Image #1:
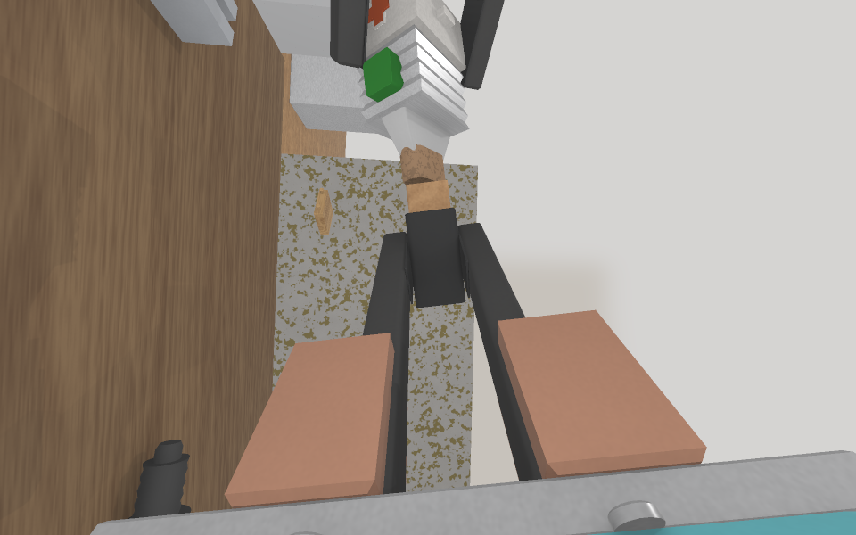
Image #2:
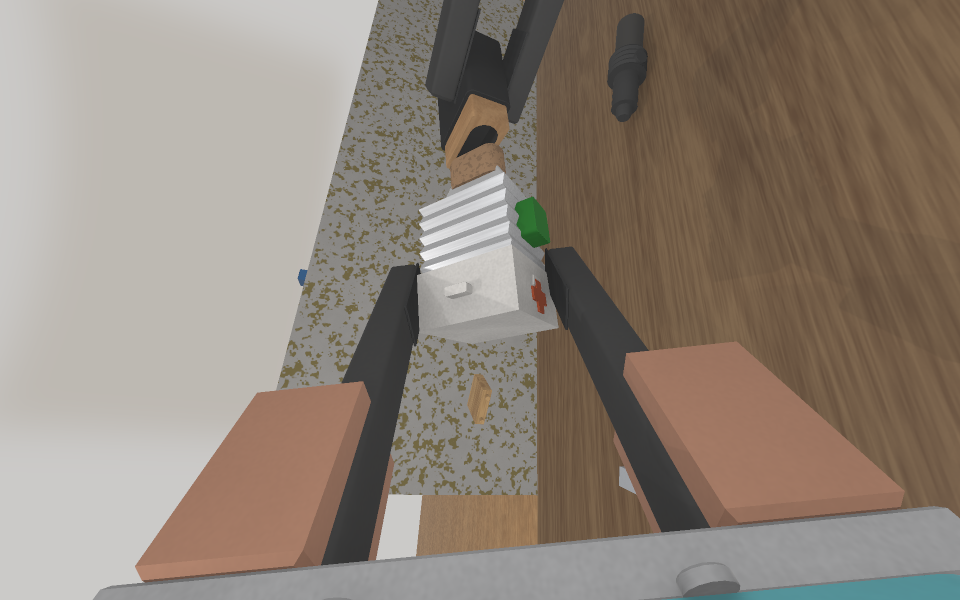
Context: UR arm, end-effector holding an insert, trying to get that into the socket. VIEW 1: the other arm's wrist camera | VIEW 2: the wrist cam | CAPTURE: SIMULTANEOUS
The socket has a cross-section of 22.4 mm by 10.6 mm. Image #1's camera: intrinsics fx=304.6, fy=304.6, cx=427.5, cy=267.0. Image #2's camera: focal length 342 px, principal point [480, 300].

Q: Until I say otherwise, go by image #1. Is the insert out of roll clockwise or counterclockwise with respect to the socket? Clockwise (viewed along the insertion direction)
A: clockwise
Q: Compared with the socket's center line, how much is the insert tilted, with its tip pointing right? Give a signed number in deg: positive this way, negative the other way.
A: 0
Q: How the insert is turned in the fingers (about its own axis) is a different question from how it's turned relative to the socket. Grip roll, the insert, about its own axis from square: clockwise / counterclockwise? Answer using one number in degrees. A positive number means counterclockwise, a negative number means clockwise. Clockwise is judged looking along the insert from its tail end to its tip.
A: +28
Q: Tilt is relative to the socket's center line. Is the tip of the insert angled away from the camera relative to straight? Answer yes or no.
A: no
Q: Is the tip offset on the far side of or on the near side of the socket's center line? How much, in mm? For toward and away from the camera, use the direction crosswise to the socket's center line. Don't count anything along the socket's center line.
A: 1.8 mm to the far side
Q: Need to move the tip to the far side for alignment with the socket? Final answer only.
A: no
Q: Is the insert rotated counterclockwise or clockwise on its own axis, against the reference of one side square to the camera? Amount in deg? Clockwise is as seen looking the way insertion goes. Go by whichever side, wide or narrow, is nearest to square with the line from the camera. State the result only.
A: 33 degrees clockwise
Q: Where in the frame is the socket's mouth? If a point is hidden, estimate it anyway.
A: [427, 190]
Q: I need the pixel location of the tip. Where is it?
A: [425, 184]
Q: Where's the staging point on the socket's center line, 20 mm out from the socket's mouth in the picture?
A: [421, 138]
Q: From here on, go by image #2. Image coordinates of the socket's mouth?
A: [476, 148]
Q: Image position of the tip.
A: [476, 158]
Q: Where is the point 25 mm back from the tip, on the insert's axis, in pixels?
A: [481, 217]
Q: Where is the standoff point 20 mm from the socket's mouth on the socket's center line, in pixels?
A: [481, 193]
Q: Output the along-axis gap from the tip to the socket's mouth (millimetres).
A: 3.0
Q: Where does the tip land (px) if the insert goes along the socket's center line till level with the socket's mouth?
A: [475, 152]
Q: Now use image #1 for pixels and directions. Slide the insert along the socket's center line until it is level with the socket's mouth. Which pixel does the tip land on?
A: [426, 191]
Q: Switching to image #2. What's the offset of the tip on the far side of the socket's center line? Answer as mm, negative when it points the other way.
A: +1.9
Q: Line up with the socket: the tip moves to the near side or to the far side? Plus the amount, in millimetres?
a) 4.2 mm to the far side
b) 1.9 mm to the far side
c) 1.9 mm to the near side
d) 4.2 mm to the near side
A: c
